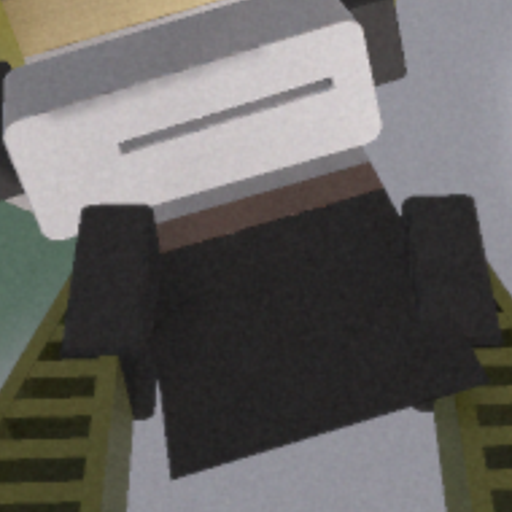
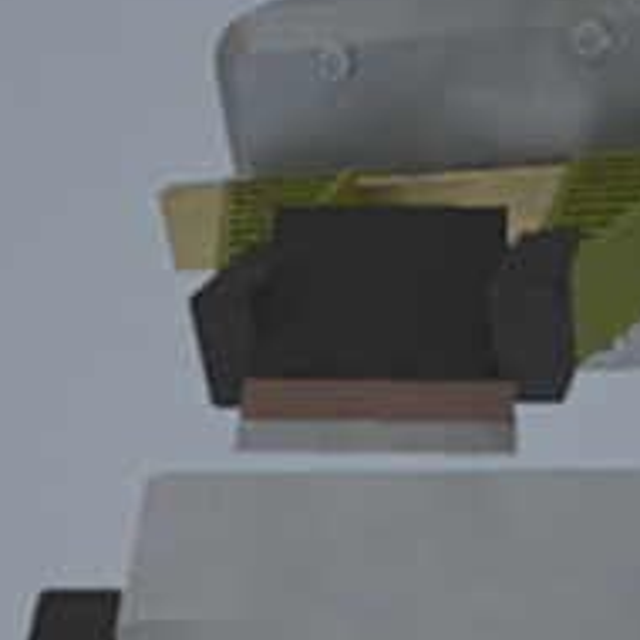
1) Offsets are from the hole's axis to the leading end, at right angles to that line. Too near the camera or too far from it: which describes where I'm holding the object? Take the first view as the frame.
Too far from it.
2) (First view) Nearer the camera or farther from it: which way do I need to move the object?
Nearer the camera.
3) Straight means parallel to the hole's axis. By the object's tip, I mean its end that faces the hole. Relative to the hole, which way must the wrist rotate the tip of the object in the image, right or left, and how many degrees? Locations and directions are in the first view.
Left, 2.1 degrees
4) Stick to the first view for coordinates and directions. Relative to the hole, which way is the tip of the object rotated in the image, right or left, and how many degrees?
Right, 2.1 degrees
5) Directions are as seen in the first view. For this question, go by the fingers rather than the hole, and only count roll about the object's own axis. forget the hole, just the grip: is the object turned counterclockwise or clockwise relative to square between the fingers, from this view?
counterclockwise
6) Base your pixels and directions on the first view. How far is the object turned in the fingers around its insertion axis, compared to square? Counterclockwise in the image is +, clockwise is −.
11.2°
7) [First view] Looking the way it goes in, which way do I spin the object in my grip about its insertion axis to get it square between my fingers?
Clockwise
